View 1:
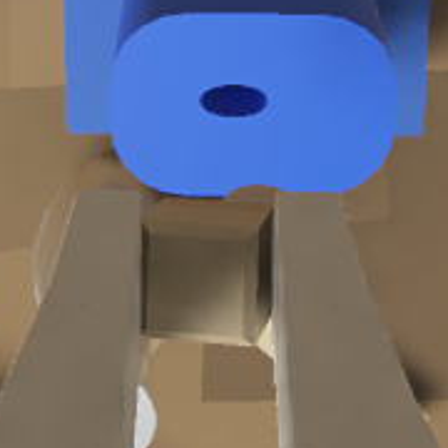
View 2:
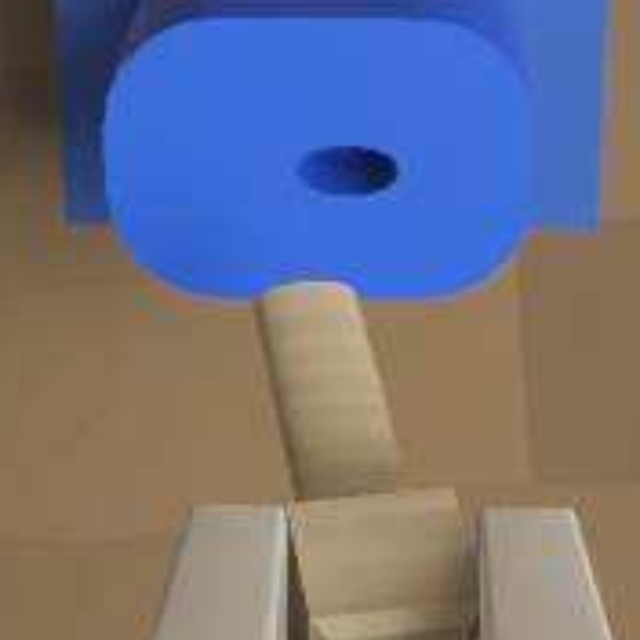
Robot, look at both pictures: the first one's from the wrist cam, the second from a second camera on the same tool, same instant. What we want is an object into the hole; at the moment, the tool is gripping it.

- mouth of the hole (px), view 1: (233, 101)
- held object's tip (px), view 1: (260, 200)
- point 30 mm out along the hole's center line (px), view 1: (236, 212)
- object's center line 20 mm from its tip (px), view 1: (228, 241)
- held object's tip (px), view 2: (304, 300)
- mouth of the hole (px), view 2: (347, 171)
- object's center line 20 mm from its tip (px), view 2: (351, 491)
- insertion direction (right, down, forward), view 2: [0.01, -0.36, 0.93]
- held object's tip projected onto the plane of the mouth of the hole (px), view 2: (315, 169)
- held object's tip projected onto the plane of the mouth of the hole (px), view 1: (254, 102)

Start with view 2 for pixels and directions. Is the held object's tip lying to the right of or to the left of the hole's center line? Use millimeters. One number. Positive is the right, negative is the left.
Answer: -2.6

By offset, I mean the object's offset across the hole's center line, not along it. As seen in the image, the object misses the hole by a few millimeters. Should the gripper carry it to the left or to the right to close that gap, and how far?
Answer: To the right, 2.6 mm

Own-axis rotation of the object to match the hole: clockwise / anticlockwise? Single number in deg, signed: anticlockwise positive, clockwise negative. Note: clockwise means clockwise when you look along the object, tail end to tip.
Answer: 0

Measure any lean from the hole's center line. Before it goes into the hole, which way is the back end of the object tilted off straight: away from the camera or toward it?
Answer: The back end is tilted 14° away from the camera.

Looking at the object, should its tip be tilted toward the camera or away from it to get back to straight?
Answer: away

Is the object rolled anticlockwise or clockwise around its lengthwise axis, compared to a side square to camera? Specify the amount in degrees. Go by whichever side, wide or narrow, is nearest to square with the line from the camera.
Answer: 11° clockwise

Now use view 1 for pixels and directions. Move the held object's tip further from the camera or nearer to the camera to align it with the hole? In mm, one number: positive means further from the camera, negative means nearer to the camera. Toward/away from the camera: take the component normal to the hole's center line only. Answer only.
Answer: -0.3

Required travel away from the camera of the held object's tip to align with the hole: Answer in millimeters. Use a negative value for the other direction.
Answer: -0.3

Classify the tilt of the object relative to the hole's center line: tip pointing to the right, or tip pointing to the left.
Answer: right

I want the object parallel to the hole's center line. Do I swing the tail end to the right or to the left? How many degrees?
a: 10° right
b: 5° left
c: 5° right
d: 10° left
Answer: a
